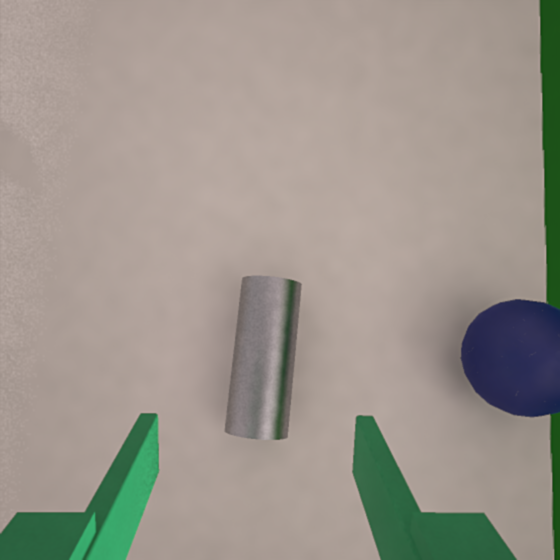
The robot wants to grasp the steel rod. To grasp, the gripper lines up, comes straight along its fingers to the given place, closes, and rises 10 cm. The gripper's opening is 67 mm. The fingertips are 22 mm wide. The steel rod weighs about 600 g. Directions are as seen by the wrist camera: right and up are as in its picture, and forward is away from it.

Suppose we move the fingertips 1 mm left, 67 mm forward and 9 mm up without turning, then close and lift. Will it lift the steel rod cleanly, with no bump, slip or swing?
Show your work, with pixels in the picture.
Open fingertips: (193, 375) and (330, 377)
Their height above the table: 44 mm
Way in: clear.
Between the pads: nothing. They close 6 mm short of it.
Answer: No.

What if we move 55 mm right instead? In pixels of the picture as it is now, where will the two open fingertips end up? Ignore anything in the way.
(319, 442) and (511, 444)

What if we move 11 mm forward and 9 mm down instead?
(167, 456) and (348, 458)

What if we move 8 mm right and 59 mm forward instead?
(210, 397) and (350, 399)
